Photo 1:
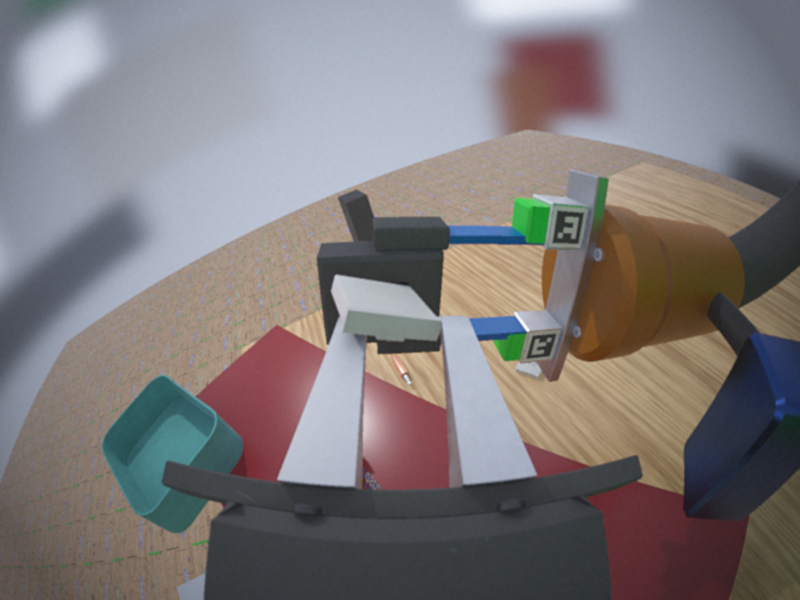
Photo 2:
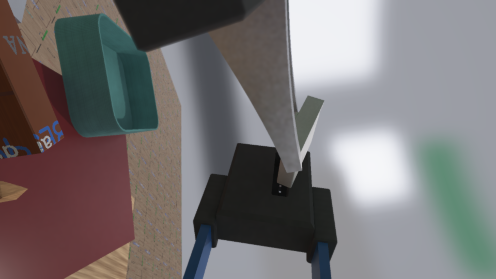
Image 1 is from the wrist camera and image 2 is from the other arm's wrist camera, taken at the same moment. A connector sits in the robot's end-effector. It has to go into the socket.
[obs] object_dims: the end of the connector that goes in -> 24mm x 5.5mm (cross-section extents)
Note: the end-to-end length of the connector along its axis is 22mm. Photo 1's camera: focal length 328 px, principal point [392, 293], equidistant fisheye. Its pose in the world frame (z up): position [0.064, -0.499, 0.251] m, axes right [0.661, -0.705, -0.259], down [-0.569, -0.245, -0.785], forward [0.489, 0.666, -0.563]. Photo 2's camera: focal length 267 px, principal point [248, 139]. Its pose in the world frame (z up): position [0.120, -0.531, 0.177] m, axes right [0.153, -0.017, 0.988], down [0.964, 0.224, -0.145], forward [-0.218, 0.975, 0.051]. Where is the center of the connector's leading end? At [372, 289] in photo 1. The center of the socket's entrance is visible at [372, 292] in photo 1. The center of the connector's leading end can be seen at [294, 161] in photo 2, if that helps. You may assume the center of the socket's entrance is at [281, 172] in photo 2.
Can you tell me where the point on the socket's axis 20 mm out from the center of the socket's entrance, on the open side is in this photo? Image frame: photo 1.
[375, 325]
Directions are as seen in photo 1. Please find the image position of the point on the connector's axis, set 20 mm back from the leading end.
[393, 323]
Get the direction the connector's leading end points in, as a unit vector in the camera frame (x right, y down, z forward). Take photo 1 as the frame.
[-0.32, -0.43, 0.85]
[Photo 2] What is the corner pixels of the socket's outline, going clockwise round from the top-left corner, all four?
[275, 151], [290, 153], [288, 197], [271, 194]
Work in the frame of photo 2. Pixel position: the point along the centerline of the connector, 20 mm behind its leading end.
[303, 125]
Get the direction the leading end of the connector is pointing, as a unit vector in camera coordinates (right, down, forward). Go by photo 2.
[0.00, 0.64, 0.77]
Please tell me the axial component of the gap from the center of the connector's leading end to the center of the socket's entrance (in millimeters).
6.6 mm
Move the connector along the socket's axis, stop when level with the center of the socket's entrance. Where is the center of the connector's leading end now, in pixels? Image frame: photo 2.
[292, 173]
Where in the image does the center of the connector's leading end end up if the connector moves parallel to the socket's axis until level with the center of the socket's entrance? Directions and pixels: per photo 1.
[371, 279]
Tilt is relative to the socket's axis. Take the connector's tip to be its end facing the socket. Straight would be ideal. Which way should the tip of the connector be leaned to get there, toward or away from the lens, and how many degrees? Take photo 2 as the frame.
Toward the lens, 13°
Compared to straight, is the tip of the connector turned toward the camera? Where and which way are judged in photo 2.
No
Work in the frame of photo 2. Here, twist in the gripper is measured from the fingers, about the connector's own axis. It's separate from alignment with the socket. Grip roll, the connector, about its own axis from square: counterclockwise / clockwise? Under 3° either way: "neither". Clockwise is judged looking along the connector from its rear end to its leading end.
Clockwise
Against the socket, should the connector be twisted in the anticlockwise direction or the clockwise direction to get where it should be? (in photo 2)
anticlockwise
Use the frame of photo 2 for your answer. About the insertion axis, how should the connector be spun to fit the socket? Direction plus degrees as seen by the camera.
CCW 18°
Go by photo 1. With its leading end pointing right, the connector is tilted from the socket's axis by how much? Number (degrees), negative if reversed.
-13
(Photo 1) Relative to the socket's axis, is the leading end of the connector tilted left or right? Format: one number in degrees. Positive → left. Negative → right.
13
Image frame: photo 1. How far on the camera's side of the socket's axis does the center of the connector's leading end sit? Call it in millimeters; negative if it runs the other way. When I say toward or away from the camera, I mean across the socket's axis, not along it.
4.4
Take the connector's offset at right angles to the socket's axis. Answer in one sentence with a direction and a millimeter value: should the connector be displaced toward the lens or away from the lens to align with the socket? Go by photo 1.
It should be displaced 4.4 mm away from the lens.
